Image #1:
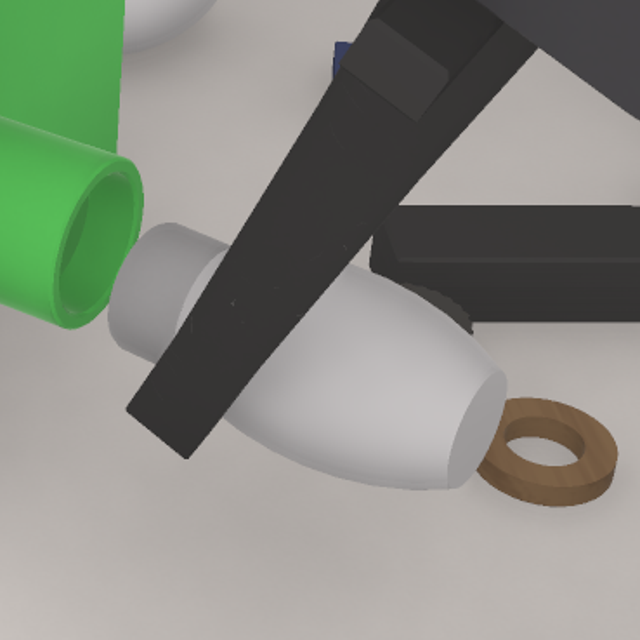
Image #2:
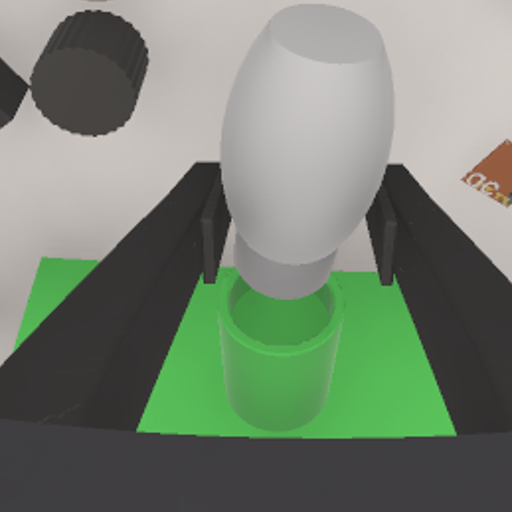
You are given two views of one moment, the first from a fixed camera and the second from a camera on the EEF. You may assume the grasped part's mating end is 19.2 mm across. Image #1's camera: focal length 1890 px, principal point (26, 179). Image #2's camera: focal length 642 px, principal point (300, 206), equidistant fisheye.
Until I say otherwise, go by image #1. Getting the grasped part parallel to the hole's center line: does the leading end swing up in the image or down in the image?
Down

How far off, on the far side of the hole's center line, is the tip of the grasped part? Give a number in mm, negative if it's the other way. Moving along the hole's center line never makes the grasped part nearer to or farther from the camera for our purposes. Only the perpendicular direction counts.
2

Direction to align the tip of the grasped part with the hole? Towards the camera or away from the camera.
Towards

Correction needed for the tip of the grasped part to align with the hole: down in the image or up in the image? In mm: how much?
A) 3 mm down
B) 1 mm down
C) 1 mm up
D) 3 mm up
D

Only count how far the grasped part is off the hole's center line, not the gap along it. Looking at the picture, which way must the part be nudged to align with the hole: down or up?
Up

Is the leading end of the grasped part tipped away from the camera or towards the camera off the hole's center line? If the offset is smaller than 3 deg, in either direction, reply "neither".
Away
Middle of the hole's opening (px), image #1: (99, 244)
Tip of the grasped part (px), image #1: (145, 284)
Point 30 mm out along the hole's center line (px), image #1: (291, 313)
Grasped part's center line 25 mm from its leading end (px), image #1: (299, 351)
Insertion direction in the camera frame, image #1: [-0.84, -0.29, 0.46]
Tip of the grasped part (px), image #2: (282, 260)
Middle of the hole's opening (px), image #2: (281, 299)
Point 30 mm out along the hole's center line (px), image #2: (286, 194)
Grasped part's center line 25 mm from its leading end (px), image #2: (300, 166)
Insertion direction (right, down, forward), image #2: [-0.05, 0.68, 0.73]
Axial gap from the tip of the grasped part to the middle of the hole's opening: 8 mm
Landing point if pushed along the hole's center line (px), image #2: (281, 284)
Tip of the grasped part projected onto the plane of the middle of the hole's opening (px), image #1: (98, 266)

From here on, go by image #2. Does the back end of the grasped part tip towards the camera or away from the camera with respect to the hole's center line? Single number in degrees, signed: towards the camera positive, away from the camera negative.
0
